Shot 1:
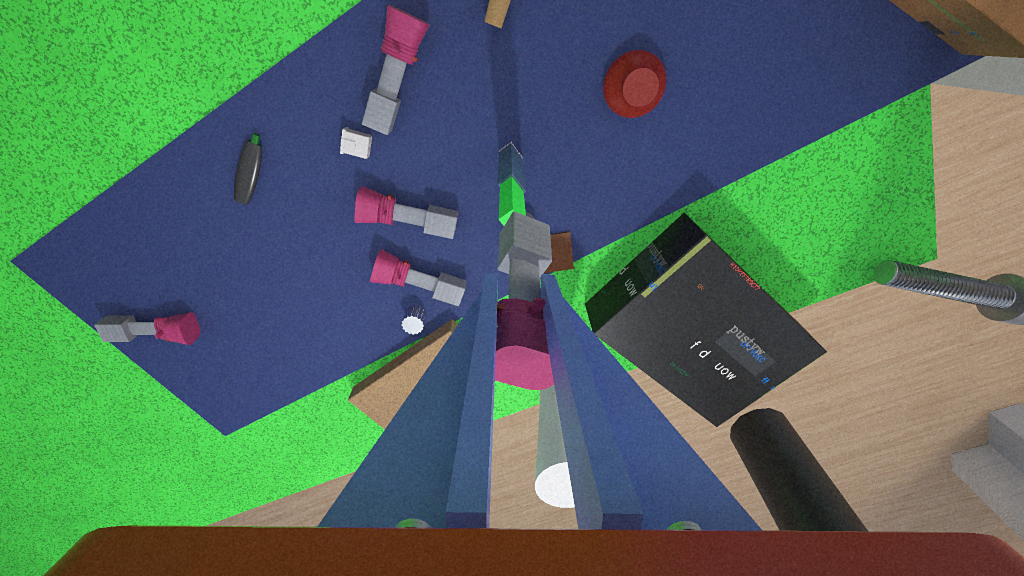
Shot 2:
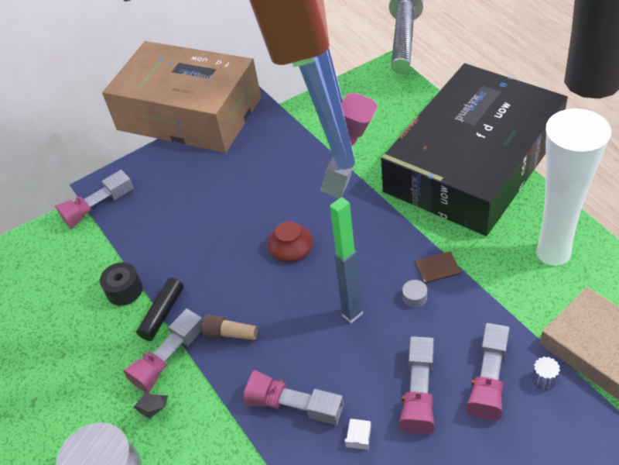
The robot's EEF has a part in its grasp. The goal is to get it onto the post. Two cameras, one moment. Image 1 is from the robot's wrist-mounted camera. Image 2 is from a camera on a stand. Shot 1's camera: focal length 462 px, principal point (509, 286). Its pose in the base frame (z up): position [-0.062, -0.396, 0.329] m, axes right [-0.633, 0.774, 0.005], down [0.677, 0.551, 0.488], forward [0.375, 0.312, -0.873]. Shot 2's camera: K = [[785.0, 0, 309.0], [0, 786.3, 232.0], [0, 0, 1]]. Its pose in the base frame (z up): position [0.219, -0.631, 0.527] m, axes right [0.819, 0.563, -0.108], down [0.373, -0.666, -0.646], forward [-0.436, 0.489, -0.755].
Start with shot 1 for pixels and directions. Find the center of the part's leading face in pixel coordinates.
(524, 230)
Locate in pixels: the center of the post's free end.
(512, 223)
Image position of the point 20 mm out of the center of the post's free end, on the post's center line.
(513, 241)
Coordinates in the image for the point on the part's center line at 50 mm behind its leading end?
(525, 320)
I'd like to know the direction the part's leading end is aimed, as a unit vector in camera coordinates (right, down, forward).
[0.02, -0.72, 0.70]
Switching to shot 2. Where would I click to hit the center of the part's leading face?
(334, 186)
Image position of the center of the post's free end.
(339, 204)
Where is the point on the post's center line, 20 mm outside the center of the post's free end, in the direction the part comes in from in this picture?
(337, 183)
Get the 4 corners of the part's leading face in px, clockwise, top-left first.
(328, 174), (348, 182), (340, 199), (320, 191)
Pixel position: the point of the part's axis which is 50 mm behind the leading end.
(351, 132)
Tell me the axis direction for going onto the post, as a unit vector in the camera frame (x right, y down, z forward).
[0.11, 0.65, 0.76]
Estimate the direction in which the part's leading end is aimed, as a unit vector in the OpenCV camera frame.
[-0.18, 0.64, 0.75]
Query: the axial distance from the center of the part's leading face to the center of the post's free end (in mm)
12.7 mm
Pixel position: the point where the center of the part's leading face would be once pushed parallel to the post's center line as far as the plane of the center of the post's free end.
(336, 199)
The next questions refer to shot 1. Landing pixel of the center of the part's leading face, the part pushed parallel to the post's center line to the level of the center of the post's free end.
(523, 219)
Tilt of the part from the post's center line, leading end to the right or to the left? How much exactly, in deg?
right, 2 deg
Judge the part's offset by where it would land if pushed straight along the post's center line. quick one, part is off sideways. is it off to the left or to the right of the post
to the right
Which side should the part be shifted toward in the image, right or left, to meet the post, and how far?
Left, 4.8 mm
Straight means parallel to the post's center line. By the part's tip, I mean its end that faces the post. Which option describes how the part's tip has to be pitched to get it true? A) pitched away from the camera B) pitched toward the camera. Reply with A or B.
A
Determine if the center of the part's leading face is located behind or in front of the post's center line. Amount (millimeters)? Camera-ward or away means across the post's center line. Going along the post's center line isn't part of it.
in front, 1.7 mm
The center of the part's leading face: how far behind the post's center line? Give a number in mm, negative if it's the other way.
-1.7
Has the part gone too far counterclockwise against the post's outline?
Yes
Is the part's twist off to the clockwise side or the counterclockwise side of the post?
counterclockwise
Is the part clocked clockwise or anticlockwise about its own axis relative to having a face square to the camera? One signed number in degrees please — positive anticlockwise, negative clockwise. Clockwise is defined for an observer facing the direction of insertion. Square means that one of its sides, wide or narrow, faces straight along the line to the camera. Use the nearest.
-27
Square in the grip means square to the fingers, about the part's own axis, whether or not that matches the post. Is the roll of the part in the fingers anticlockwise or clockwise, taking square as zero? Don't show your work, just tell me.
clockwise
